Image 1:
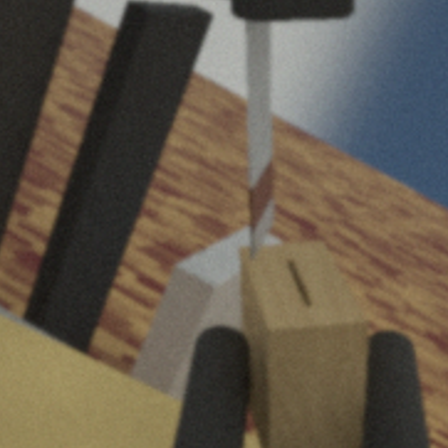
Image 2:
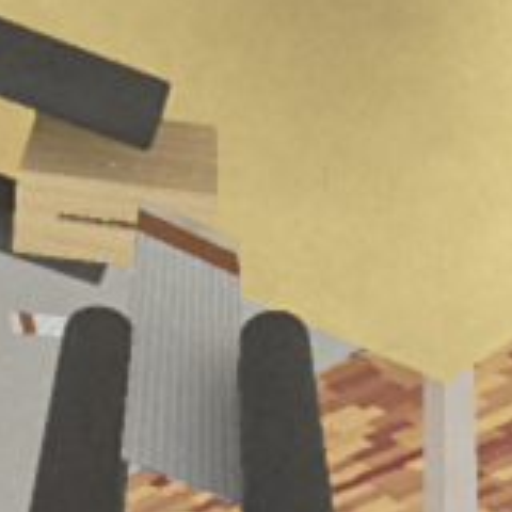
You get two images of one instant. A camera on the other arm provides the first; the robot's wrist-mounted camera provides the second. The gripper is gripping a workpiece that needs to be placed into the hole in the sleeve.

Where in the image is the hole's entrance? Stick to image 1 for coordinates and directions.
(298, 280)
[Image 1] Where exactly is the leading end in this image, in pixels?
(262, 240)
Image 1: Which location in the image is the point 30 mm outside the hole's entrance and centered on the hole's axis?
(299, 49)
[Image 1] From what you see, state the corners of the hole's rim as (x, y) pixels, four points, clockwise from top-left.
(285, 259), (291, 258), (312, 304), (306, 305)
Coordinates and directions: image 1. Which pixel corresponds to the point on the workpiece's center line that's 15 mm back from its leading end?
(260, 135)
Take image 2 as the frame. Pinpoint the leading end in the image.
(189, 219)
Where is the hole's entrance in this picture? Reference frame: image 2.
(114, 223)
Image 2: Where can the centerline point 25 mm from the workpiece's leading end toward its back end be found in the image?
(186, 317)
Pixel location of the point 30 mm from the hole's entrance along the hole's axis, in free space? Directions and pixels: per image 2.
(97, 345)
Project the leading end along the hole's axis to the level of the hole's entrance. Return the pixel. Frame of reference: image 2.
(189, 211)
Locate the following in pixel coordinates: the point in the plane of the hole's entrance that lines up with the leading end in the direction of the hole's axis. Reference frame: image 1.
(262, 254)
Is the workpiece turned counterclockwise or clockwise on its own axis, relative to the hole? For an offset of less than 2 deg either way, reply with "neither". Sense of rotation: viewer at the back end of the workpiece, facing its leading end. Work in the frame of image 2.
Clockwise
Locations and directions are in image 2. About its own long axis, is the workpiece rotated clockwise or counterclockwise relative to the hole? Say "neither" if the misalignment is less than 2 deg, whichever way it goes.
Clockwise
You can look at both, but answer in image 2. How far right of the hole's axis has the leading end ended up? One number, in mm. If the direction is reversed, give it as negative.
10
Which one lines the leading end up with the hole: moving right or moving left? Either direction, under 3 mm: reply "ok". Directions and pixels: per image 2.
Left
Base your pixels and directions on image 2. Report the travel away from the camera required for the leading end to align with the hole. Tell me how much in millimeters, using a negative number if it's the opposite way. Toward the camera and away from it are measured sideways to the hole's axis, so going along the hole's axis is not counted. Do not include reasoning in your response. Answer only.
3
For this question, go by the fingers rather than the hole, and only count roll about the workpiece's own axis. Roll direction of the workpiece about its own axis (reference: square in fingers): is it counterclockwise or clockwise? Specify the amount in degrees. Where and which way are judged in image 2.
26 deg clockwise
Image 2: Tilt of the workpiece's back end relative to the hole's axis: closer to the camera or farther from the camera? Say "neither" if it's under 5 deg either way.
neither
